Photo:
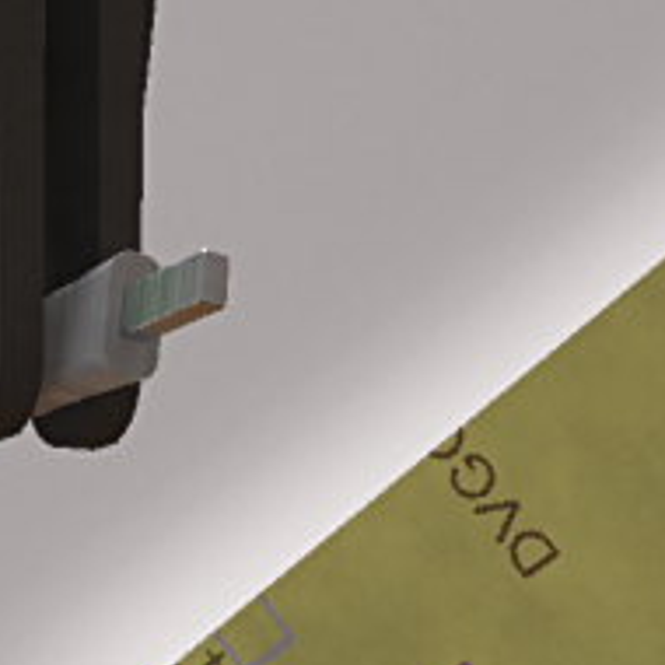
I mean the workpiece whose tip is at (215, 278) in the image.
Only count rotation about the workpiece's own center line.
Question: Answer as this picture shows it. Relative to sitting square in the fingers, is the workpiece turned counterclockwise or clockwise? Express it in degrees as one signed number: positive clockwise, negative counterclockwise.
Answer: 9

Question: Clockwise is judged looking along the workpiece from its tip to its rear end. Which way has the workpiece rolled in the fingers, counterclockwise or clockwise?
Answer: clockwise

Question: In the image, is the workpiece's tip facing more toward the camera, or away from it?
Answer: toward

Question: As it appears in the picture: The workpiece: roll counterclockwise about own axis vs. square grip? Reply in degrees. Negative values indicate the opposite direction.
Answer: -9
